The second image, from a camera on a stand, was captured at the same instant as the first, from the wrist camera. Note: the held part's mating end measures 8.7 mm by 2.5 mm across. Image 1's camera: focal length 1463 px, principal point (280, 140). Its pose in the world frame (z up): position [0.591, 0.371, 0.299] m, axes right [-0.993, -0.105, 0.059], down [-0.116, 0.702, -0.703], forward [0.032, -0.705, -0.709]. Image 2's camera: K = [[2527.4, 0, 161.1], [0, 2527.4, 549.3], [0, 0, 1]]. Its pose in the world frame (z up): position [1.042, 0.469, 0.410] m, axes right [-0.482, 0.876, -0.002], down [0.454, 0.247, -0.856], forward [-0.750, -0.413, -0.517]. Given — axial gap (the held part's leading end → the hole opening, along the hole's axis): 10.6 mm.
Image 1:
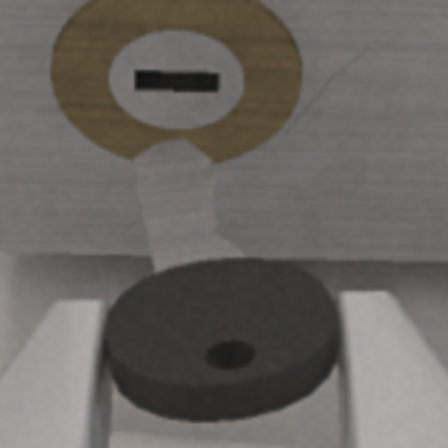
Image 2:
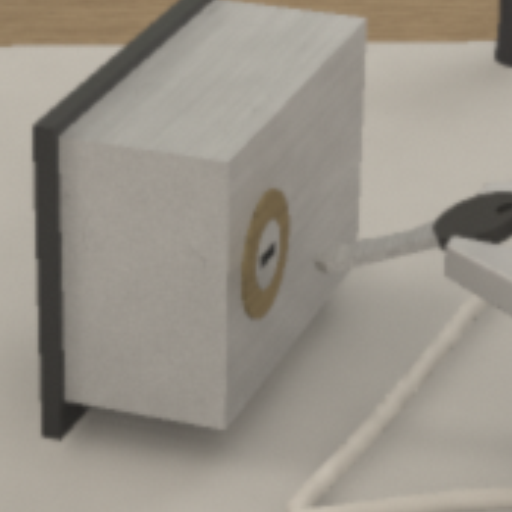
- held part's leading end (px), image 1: (174, 150)
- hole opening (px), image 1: (176, 81)
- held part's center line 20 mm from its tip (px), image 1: (198, 243)
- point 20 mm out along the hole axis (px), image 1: (171, 218)
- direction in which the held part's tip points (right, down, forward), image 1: [-0.18, -0.42, 0.89]
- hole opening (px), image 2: (268, 254)
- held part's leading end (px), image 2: (316, 262)
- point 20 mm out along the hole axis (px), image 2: (359, 269)
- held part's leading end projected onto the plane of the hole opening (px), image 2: (268, 254)
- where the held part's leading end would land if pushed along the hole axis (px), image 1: (177, 81)
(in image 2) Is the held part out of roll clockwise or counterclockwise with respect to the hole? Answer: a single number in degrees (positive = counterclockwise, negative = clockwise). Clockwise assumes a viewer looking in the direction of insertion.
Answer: +5
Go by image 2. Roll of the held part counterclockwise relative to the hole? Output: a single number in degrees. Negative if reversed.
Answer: +5
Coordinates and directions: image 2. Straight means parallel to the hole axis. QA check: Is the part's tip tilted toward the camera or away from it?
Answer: The tip is tilted 2° away from the camera.
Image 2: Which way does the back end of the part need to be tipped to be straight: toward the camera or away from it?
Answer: The back end needs to be tipped away from the camera.
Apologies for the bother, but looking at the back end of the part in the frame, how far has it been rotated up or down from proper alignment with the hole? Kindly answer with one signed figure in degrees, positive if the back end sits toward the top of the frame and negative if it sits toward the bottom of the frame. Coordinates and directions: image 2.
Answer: +22°
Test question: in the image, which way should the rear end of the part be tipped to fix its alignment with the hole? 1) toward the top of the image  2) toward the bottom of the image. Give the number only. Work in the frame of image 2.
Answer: 2
